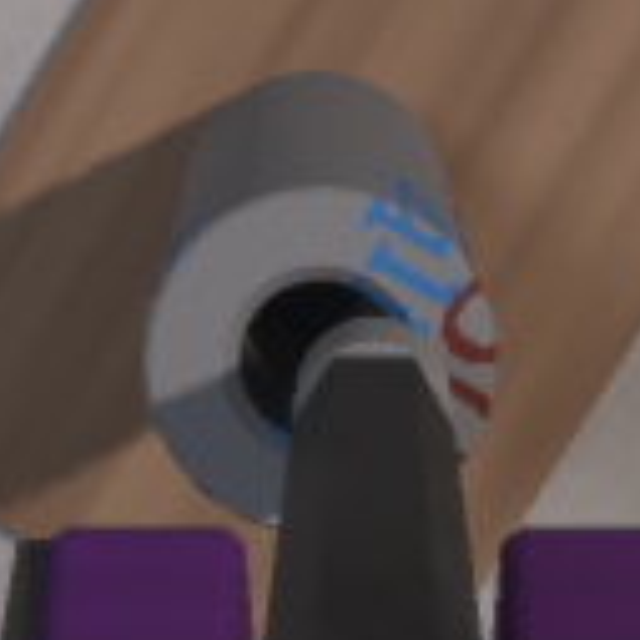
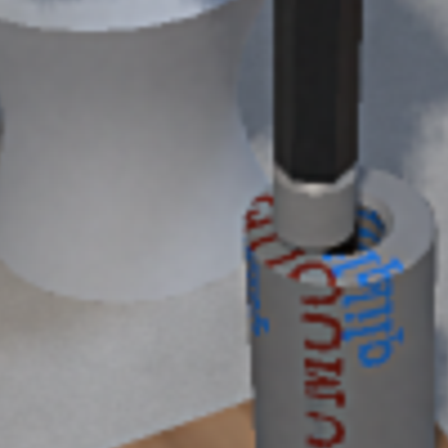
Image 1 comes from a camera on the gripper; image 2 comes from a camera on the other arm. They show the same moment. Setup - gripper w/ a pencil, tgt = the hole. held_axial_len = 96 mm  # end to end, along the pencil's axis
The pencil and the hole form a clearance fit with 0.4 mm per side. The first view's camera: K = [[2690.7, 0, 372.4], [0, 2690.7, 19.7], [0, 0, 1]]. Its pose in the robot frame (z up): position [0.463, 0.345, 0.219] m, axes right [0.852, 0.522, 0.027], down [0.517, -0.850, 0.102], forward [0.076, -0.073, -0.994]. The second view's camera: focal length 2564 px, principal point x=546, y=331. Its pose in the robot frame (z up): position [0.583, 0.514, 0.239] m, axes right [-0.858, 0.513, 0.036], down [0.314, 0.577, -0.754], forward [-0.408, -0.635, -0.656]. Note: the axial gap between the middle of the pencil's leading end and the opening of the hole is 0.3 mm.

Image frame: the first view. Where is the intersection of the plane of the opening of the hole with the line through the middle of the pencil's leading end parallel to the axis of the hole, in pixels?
x=372, y=388
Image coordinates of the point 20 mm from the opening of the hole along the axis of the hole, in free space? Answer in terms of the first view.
x=323, y=450
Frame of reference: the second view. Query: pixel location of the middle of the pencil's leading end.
x=313, y=230
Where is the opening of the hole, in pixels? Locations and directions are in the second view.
x=339, y=221
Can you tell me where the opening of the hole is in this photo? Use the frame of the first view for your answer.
x=320, y=363
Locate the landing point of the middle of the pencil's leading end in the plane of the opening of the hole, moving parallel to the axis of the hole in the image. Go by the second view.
x=313, y=232
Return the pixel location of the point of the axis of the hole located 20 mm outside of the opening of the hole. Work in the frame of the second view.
x=336, y=73
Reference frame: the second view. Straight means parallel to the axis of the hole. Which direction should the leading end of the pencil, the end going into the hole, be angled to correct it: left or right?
right
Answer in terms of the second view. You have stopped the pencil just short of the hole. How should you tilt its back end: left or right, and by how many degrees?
Left, 2°
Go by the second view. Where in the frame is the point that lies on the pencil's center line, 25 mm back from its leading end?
x=317, y=42
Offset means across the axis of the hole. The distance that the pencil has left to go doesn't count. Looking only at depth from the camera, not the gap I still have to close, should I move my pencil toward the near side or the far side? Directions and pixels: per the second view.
Toward the far side.
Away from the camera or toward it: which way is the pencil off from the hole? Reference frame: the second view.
toward
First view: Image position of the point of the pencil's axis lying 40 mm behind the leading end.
x=373, y=571
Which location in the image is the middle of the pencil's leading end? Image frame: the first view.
x=373, y=389
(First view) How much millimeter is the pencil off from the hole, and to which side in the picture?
3.2 mm to the right
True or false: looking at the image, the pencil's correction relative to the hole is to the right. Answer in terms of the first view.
False
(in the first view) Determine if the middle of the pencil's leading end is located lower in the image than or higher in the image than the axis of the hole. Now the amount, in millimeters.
Lower, 1.5 mm
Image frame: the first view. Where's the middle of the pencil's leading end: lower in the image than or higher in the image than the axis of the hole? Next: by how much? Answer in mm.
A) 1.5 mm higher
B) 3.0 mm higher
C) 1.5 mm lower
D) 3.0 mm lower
C
